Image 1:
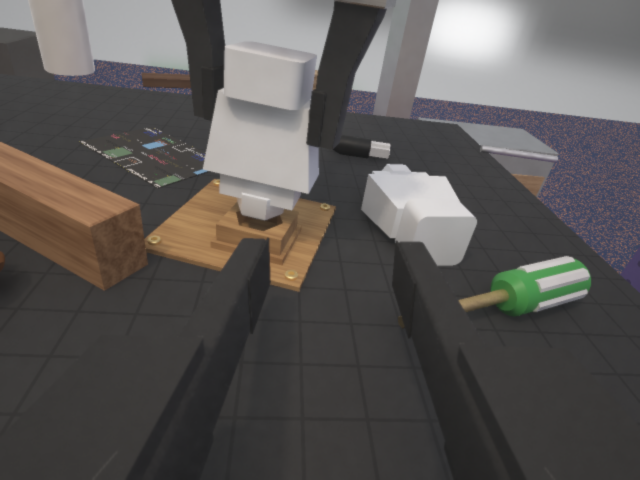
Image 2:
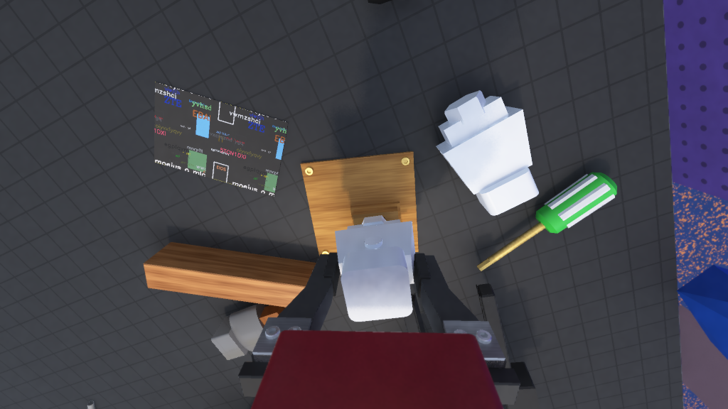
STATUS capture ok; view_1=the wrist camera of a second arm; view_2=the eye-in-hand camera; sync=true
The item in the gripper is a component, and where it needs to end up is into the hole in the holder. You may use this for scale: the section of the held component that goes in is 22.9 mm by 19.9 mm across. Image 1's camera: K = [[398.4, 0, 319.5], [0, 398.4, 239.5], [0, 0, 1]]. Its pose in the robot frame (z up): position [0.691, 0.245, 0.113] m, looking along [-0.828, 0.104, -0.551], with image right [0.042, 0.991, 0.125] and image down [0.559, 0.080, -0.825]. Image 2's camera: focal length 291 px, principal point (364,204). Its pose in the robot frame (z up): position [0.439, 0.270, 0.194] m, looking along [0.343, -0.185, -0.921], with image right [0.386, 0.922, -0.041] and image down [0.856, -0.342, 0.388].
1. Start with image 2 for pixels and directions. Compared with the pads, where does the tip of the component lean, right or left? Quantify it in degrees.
left, 1°

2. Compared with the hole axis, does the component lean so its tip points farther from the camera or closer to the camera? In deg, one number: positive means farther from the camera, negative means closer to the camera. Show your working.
If it were straight, the component would be seen about 28° from end-on
It's seen about 26° from end-on
Its tail end leans 28 - 26 = 2° closer to the camera, so its tip points farther from the camera
Final answer: +2

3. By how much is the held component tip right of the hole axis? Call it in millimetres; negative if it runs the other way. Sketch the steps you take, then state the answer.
Tip at (375,228), hole at (377,231)
Gap along the axis ≈ 3.0 mm
Pushed straight in, it lands at (375,226)
Its miss has a component of 2.0 px left
Scale that way ≈ 1.45 px/mm
Offset = 2.0 / 1.45 = 1.4 mm
Final answer: -1.4

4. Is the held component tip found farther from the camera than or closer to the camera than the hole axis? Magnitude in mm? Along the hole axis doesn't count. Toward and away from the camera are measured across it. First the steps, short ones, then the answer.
Image 2: tip at (375,228), hole at (377,231)
Image 1: tip at (260,208), hole at (259,217)
Let g be the gap along the axis, d the offset away from image 2's camera, and s the offset to the right in image 2
s ≈ -1.4 mm
In image 2 it looks -1.4 mm out along the axis: 0.47 g + 0.88 d + 0.01 s = -1.4
In image 1 it looks 4.3 mm out along the axis: 0.86 g - 0.47 d - 0.22 s = 4.3
Solving: g = 2.9 mm, d = -3.1 mm
Final answer: closer, 3.1 mm
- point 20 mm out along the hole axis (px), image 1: (261,179)
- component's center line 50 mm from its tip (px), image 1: (269,101)
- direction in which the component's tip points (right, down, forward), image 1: [-0.15, 0.83, 0.53]
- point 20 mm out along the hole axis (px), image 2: (377,246)
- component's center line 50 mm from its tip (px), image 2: (376,270)
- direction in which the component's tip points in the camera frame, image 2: [0.02, -0.36, 0.93]
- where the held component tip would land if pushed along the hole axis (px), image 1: (259,214)

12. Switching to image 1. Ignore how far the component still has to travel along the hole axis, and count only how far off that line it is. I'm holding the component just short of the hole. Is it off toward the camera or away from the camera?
It's off away from the camera.

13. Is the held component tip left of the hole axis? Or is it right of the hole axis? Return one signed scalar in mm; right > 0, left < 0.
+0.1

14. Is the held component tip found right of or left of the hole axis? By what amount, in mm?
right, 0.1 mm
